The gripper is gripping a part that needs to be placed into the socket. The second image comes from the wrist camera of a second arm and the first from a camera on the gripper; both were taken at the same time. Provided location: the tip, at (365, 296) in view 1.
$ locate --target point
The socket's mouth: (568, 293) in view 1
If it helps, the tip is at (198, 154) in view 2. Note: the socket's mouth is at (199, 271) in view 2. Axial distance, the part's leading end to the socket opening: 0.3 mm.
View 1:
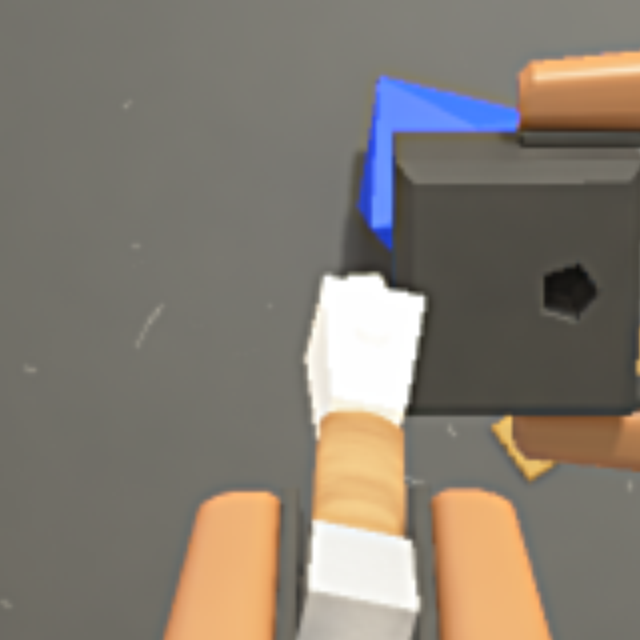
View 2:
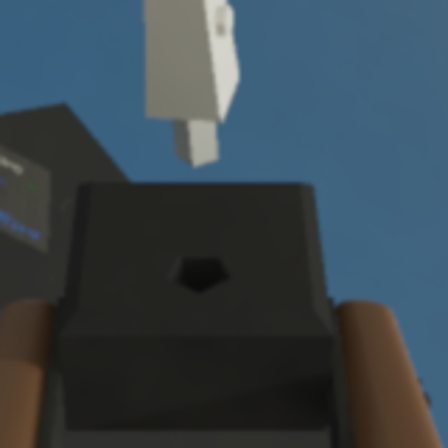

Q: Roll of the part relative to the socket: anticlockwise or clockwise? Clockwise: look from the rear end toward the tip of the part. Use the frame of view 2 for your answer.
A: clockwise
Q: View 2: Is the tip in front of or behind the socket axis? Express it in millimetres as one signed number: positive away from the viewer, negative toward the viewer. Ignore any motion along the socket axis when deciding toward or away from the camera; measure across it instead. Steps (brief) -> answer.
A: View 2: tip at (198, 154), socket at (199, 271)
View 1: tip at (365, 296), socket at (568, 293)
Let g be the gap along the axis, d the offset away from view 2's camera, and s the offset to the right in view 2
s ≈ -0.1 mm
In view 2 it looks 14.3 mm out along the axis: 0.76 g + 0.65 d = 14.3
In view 1 it looks -20.5 mm across the axis (right is positive): -0.94 d + 0.34 s = -20.5
Solving: g = 0.2 mm, d = 21.8 mm
Answer: 21.8
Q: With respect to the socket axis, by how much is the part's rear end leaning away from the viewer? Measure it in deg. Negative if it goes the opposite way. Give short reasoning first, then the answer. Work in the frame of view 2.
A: If it were straight, the part would be seen about 55° from end-on
It's seen about 56° from end-on
Its rear end leans 56 - 55 = 1° away from the viewer, so its tip points toward the viewer
Answer: 1
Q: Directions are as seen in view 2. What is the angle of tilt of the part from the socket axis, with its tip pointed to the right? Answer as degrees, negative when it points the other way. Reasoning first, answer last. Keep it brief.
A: Tip at (198, 154)
20 mm back along its center line: (185, 11)
If it were straight, that would be at (198, 12)
The difference has a component of 13.0 px to the left
At about 8.62 px/mm, that's 13.0 / 8.62 = 1.5 mm
Its rear end leans asin(1.5 / 20) = 4° that way, so its tip points to the right
Answer: 4
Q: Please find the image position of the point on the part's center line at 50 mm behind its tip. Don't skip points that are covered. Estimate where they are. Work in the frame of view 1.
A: (358, 538)
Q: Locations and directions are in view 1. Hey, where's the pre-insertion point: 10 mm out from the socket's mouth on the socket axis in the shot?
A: (579, 324)
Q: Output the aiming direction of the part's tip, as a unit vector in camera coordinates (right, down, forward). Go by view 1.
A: [0.01, -0.33, 0.95]
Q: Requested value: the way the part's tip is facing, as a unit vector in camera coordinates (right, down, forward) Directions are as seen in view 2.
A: [0.08, 0.86, 0.50]
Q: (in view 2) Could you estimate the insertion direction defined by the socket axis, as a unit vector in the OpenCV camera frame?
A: [0.00, 0.86, 0.52]
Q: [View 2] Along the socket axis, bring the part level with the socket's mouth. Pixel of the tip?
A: (198, 156)
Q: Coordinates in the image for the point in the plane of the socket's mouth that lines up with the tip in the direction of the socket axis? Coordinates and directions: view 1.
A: (365, 295)
